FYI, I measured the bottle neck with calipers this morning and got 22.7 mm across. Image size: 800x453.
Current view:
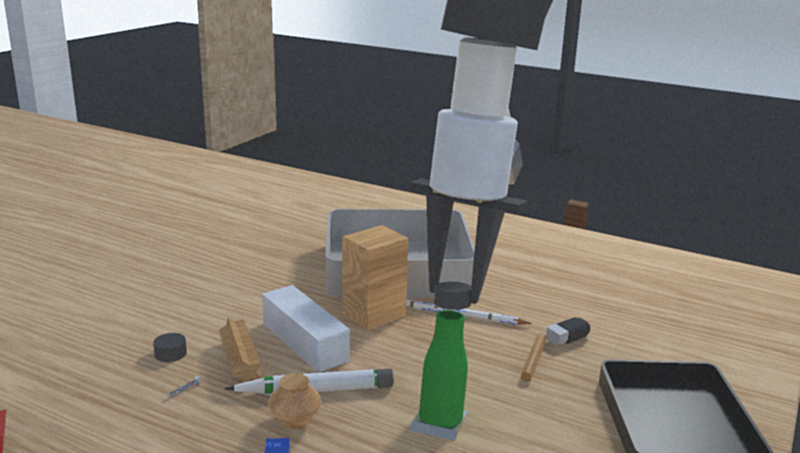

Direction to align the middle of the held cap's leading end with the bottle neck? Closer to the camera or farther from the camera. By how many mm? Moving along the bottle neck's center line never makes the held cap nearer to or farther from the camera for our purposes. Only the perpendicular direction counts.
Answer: Unclear from this view: somewhere between 3.0 mm closer and 8.0 mm farther. I'd look again from closer, or from another side.
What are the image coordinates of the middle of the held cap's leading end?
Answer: (452, 304)
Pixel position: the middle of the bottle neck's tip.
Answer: (450, 314)
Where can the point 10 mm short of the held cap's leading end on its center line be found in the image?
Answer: (453, 291)
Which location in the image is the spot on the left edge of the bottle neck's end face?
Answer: (436, 313)
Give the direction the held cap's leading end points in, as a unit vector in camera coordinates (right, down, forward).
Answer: [-0.03, 0.98, 0.22]
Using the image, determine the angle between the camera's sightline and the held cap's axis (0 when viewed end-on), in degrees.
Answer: 72 degrees
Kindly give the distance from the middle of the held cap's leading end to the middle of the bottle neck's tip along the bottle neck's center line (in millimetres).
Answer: 10.7 mm
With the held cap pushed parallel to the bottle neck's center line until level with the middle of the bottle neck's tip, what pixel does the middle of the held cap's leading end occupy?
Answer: (451, 317)
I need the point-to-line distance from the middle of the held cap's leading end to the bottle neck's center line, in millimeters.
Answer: 4.7 mm
